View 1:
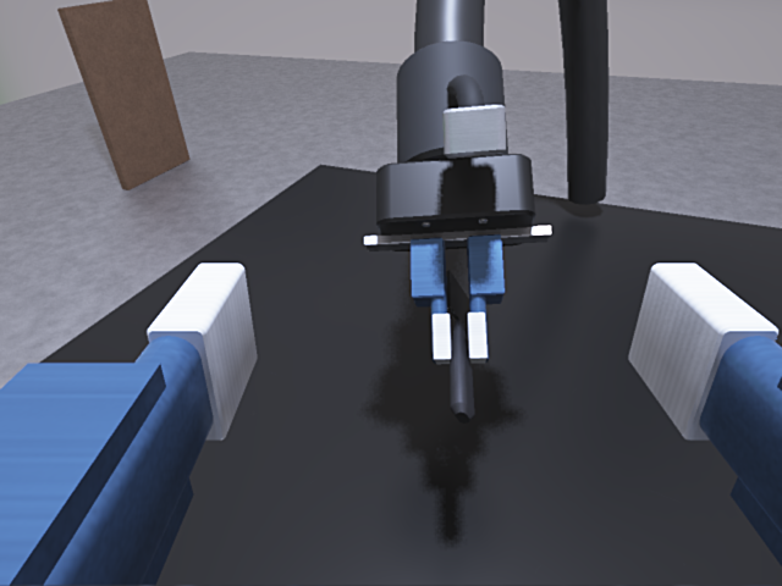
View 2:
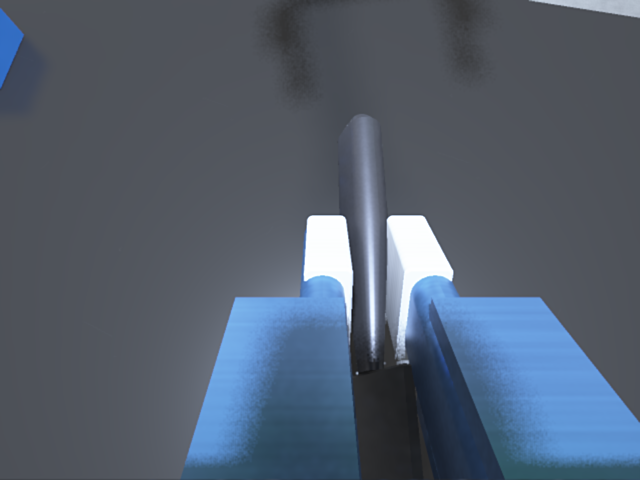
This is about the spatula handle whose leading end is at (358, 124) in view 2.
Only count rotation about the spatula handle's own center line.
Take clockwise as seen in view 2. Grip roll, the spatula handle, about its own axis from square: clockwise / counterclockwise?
clockwise
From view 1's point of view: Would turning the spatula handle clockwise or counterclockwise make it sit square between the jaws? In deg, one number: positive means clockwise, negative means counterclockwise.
25
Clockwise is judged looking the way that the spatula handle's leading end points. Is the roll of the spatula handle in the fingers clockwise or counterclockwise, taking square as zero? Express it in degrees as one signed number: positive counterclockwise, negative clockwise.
-25
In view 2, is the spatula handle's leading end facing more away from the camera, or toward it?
away
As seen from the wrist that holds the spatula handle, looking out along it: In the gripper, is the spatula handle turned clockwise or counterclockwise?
clockwise
